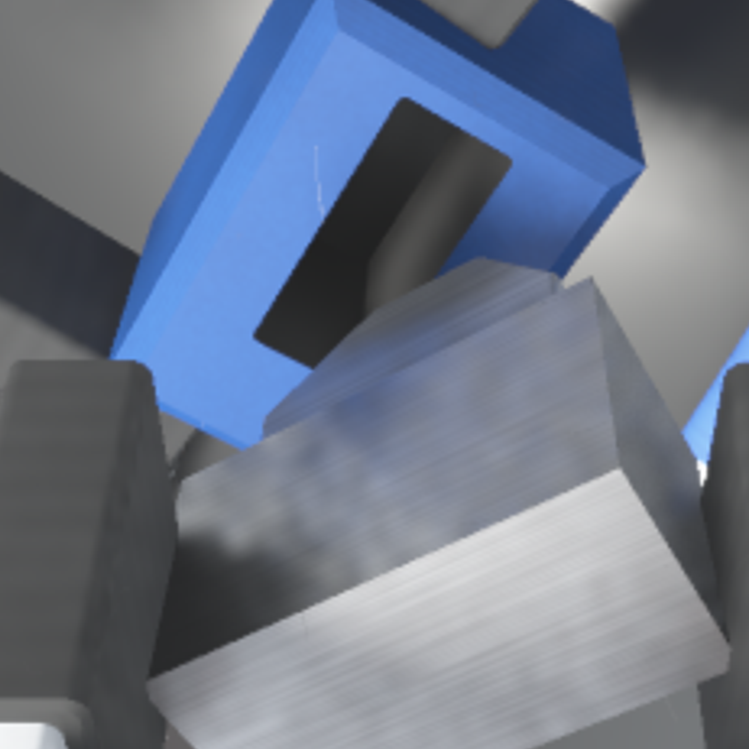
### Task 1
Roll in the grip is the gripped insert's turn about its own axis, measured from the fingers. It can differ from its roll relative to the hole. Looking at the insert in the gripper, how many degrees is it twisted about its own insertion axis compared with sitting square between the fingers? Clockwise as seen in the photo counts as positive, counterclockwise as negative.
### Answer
-30.2°

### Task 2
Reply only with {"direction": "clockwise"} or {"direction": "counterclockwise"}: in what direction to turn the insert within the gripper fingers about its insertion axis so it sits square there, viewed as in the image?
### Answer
{"direction": "clockwise"}

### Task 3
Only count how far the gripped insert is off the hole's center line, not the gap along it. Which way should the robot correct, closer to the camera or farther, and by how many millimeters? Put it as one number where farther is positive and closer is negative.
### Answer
-3 mm

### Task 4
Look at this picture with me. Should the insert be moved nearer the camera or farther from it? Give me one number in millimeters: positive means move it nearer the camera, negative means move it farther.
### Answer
+3 mm

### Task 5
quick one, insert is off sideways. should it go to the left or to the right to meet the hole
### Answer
to the left

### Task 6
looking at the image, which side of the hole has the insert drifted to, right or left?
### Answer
right

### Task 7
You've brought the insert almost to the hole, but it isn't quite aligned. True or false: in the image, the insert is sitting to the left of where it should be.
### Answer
False

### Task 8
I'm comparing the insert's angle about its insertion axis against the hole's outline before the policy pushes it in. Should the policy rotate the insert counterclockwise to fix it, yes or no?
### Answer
Yes.

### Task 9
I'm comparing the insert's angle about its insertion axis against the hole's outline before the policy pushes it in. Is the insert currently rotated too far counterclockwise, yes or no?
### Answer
No.
